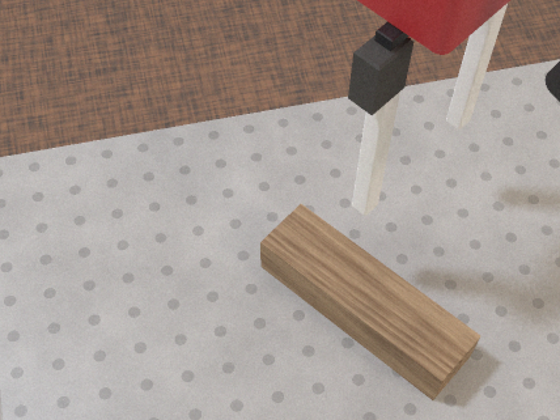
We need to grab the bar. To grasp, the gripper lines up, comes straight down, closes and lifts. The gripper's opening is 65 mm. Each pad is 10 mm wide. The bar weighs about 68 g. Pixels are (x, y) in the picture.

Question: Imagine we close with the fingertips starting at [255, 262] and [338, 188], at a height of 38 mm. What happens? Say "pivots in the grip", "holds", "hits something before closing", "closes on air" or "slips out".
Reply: closes on air
